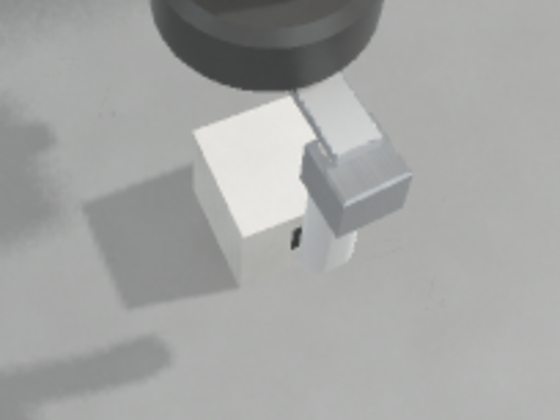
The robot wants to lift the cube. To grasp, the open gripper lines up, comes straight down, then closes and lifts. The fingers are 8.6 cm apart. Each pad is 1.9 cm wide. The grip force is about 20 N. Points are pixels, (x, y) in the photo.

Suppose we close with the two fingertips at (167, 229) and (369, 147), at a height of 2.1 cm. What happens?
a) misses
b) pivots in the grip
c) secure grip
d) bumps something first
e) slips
c
